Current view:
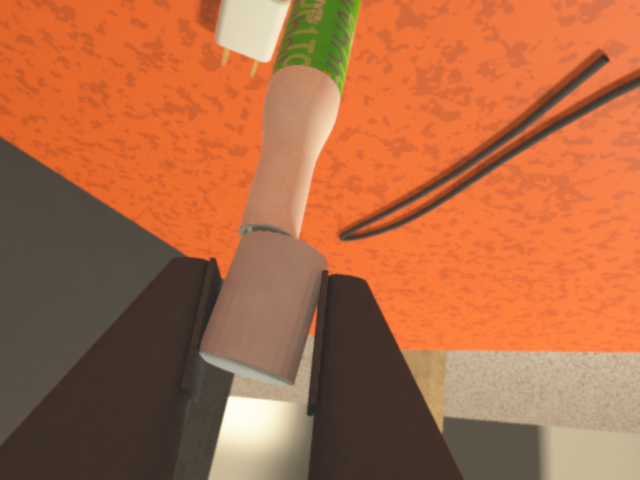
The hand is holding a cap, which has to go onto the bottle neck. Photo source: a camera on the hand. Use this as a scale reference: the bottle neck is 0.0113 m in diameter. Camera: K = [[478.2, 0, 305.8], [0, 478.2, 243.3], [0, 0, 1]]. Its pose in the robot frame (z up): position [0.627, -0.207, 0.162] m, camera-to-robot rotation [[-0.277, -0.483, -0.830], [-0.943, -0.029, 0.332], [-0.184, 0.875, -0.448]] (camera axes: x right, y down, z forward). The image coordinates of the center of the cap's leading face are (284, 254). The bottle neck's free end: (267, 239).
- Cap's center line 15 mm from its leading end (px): (257, 333)
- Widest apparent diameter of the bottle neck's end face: 60 px
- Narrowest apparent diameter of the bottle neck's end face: 26 px
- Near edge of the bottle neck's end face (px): (270, 225)
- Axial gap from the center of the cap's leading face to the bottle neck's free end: 3.4 mm
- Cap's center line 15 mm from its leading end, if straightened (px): (265, 334)
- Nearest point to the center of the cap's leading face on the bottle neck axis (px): (263, 255)
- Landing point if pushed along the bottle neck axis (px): (288, 237)
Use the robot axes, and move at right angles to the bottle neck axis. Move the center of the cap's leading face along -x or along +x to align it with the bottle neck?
-x
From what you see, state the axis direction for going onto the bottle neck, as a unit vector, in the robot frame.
[0.00, 0.00, -1.00]
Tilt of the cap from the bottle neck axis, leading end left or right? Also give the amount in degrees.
5° right
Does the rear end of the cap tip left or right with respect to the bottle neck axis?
Left
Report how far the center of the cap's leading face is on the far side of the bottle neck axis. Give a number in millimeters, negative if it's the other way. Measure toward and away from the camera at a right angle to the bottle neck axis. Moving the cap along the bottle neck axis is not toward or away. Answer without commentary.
-2.8
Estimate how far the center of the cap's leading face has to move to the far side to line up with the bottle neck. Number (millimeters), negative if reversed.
+2.8
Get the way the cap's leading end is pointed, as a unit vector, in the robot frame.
[0.01, -0.10, -0.99]
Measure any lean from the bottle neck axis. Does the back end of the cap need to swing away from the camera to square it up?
No
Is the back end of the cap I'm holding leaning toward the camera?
No.
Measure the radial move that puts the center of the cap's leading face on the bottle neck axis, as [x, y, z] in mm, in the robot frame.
[-0.9, 4.5, 0.0]
